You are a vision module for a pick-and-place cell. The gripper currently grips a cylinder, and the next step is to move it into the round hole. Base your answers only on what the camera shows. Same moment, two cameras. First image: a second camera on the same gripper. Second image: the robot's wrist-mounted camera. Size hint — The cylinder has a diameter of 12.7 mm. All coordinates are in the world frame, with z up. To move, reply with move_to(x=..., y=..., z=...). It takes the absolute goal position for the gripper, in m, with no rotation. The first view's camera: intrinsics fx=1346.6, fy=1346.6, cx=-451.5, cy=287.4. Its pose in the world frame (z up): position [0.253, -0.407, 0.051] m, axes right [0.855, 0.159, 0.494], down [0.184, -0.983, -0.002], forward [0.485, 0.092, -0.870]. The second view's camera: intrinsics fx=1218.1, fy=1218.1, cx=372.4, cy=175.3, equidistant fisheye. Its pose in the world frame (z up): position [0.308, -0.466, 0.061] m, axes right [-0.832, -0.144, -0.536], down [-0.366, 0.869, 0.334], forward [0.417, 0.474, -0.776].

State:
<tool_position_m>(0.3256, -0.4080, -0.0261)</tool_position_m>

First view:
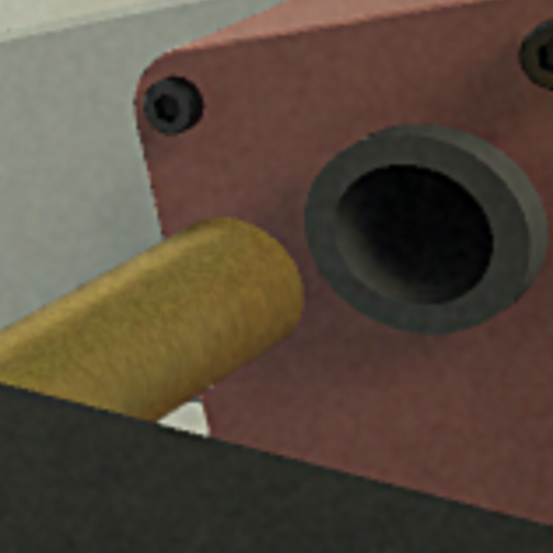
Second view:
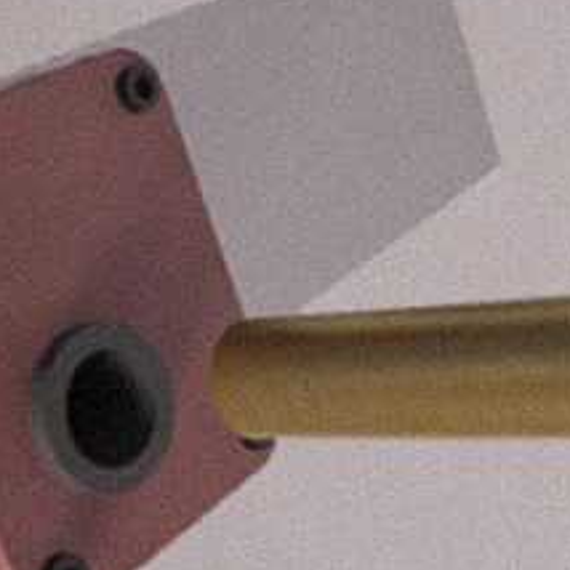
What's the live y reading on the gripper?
-0.4080 m
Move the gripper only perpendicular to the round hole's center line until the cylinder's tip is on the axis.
move_to(x=0.3259, y=-0.4084, z=-0.0180)
